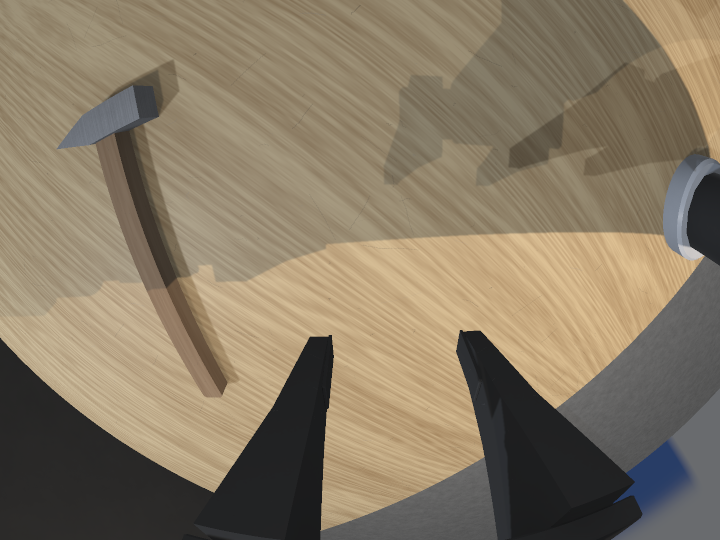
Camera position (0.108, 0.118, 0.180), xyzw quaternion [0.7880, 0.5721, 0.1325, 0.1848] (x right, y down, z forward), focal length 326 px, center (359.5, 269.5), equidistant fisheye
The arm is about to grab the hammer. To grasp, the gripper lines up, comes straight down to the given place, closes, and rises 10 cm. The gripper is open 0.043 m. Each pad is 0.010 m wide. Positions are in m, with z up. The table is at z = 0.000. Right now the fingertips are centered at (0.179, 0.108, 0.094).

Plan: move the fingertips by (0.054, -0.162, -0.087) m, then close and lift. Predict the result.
It swings in the fingers, since they grip too far from its center of mass.

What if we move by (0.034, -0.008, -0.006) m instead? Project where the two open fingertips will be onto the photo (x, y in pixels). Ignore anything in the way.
(346, 400) and (447, 395)

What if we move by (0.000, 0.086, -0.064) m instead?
(502, 218) and (569, 220)

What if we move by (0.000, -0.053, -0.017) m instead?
(223, 345) and (320, 347)
